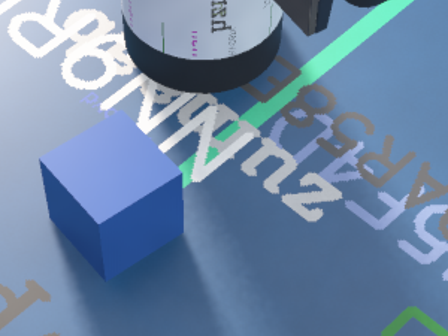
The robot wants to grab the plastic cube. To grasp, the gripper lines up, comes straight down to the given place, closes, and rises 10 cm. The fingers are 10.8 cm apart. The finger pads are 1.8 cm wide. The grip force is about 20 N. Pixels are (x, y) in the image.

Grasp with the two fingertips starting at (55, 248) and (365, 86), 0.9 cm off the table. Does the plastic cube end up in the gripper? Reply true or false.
true
